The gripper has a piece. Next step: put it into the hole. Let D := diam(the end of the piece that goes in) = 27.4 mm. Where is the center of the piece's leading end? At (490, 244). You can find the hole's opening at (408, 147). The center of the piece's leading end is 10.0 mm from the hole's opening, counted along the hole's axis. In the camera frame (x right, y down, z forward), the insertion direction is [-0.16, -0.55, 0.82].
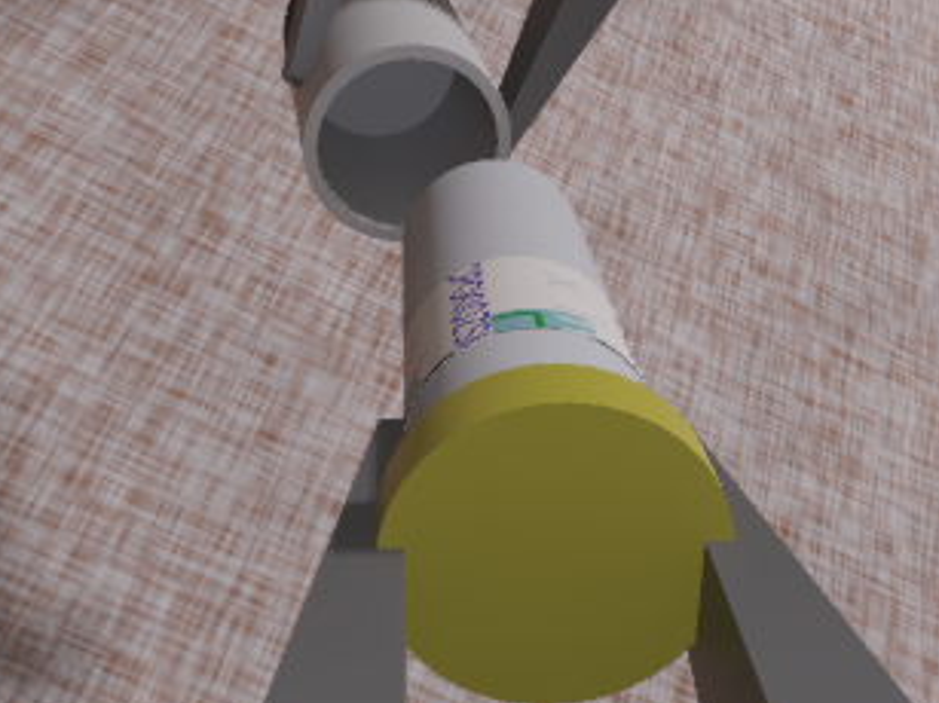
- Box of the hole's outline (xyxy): [317, 58, 497, 229]
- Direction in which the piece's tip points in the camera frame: [-0.04, -0.43, 0.90]
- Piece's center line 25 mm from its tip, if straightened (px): (524, 327)
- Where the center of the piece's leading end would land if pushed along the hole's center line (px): (478, 216)

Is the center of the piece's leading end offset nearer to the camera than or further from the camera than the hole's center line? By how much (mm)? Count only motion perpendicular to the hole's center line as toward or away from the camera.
Further, 16 mm

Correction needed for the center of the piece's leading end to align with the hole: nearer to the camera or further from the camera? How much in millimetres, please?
Nearer, 16 mm

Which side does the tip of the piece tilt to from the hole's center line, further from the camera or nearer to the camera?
Further

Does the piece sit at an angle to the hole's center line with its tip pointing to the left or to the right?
Right

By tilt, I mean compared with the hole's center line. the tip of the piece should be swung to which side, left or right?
left

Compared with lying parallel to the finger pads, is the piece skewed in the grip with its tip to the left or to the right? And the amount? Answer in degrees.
0 deg
